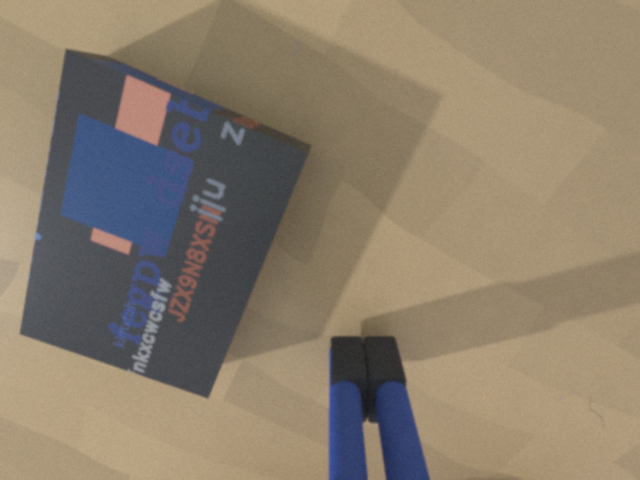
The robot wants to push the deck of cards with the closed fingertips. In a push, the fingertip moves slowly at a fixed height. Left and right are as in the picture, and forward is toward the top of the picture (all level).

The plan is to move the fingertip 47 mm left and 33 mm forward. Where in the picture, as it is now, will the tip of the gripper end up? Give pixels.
[216, 268]

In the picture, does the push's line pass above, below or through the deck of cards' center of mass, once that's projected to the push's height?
Through it

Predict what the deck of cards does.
It slides along with almost no turn.

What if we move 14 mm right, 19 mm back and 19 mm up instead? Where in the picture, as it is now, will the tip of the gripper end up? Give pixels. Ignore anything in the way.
[410, 449]
